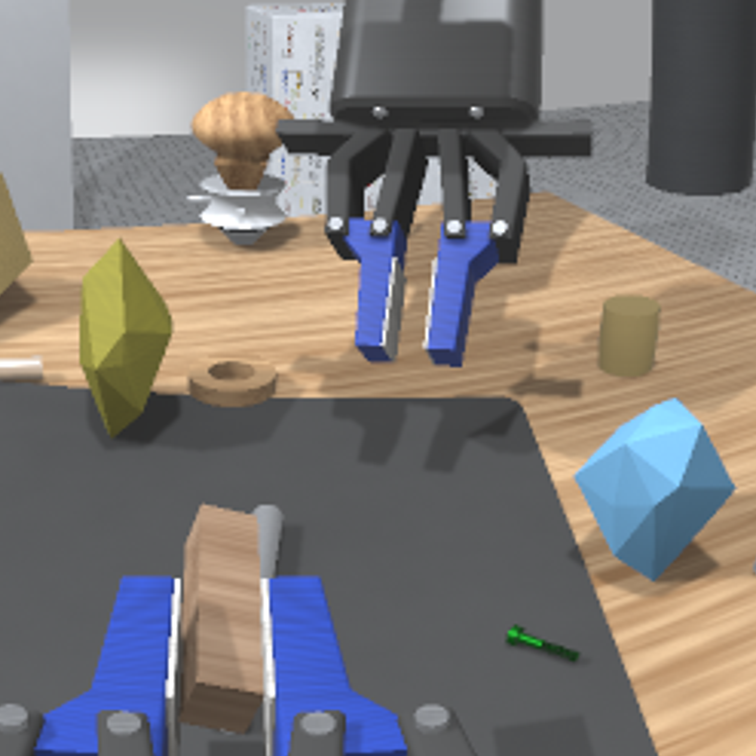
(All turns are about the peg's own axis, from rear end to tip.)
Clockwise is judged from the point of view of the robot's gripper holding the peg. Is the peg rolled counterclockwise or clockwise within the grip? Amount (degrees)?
clockwise, 17°
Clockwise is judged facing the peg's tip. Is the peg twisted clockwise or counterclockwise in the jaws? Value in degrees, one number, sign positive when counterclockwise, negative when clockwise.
17
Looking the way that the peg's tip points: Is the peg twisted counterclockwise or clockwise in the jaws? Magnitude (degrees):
clockwise, 17°
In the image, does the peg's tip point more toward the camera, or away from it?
away
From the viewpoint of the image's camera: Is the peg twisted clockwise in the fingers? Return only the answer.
yes
